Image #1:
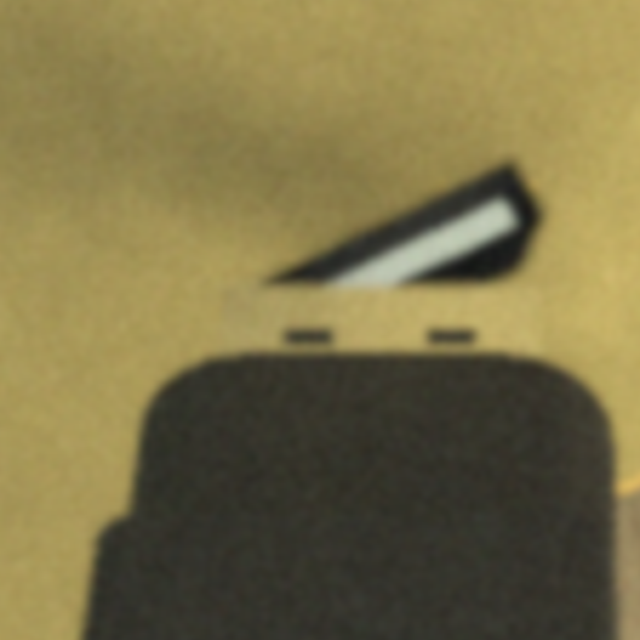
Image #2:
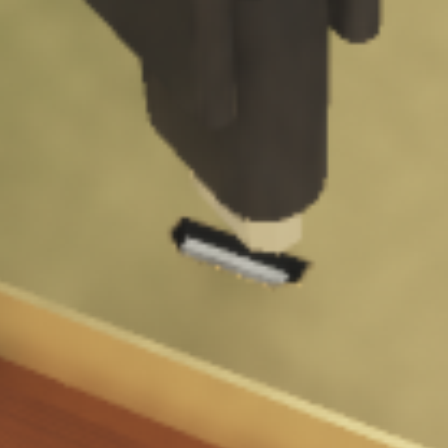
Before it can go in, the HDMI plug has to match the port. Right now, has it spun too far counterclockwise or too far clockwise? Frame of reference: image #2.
clockwise

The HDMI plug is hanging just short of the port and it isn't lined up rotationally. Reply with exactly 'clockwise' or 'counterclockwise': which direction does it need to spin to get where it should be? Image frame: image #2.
counterclockwise

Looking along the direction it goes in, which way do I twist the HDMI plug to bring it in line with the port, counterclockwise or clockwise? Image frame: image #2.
Twist it 29° counterclockwise.

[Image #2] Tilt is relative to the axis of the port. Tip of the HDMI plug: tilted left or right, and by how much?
Right by 5°

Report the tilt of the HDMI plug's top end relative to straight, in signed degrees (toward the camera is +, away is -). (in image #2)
+11°
